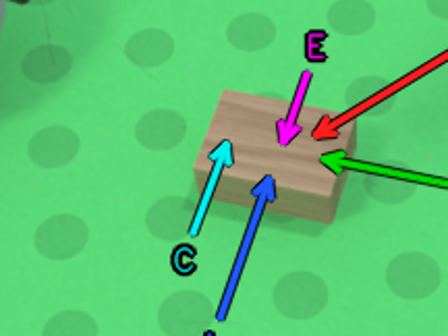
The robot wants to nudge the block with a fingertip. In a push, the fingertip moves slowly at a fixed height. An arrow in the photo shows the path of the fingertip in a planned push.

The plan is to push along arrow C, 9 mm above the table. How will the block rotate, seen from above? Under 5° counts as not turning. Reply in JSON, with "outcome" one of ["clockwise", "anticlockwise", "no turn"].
{"outcome": "clockwise"}
